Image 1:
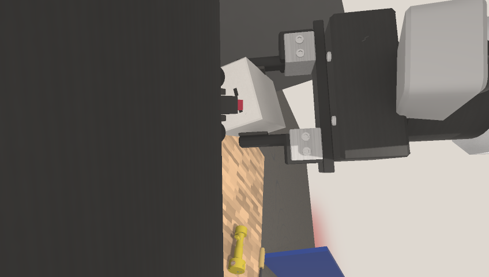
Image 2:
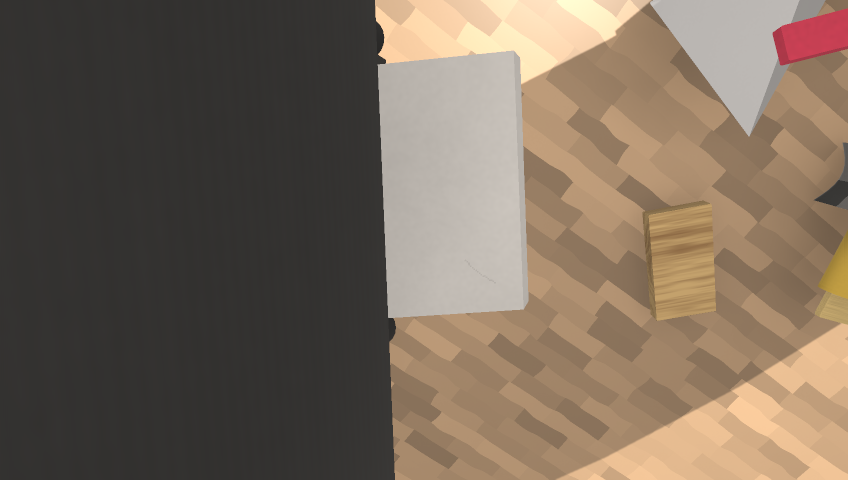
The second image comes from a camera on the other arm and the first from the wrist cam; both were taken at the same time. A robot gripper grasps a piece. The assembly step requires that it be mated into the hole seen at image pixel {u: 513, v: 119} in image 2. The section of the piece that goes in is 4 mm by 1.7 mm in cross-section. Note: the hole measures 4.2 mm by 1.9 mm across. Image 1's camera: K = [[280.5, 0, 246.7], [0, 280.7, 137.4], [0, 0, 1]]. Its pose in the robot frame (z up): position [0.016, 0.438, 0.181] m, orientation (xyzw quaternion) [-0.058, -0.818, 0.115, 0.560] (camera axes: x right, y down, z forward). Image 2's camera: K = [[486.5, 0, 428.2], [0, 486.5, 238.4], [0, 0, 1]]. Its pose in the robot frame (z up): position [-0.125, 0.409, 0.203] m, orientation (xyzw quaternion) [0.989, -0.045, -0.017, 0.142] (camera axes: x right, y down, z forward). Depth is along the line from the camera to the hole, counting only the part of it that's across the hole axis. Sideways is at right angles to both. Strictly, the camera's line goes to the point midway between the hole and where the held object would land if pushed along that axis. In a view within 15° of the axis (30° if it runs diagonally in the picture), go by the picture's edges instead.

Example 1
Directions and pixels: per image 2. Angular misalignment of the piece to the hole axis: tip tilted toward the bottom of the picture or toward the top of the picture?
down

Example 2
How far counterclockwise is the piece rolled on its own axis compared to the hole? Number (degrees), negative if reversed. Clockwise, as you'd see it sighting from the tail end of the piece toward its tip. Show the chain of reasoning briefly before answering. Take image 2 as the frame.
Across its tip, its midline runs from (776, 29) to (784, 63)
Matched to the hole, that would run from (779, 27) to (781, 64)
So it's rolled about 18° clockwise
Answer: -18

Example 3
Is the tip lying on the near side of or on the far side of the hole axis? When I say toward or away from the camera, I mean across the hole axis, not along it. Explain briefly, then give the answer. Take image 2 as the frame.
Image 2: tip at (780, 46), hole at (513, 119)
Image 1: tip at (241, 104), hole at (240, 108)
Let g be the gap along the axis, d the offset away from image 2's camera, and s the offset downward in image 2
s ≈ -5.8 mm
In image 2 it looks 29.9 mm out along the axis: 0.99 g - 0.11 d = 29.9
In image 1 it looks 0.1 mm out along the axis: 0.39 g + 0.76 d + 0.53 s = 0.1
Solving: g = 29.0 mm, d = -10.7 mm
Answer: near side

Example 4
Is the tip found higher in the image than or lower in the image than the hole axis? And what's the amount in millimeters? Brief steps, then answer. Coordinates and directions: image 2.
Tip at (780, 46), hole at (513, 119)
Gap along the axis ≈ 28.8 mm
Pushed straight in, it lands at (522, 72)
Its miss has a component of 46.3 px toward the top of the picture
Scale that way ≈ 8.04 px/mm
Offset = 46.3 / 8.04 = 5.8 mm
Answer: higher, 5.8 mm
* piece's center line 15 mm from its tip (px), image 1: (227, 105)
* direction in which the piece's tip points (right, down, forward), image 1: [0.30, -0.11, 0.95]
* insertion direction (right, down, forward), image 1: [0.34, 0.04, 0.94]
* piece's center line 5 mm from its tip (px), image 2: (827, 34)
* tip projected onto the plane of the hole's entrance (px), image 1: (262, 113)

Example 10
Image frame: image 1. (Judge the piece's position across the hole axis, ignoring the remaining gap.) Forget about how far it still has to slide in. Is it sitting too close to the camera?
Yes

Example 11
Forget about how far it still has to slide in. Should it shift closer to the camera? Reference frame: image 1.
No
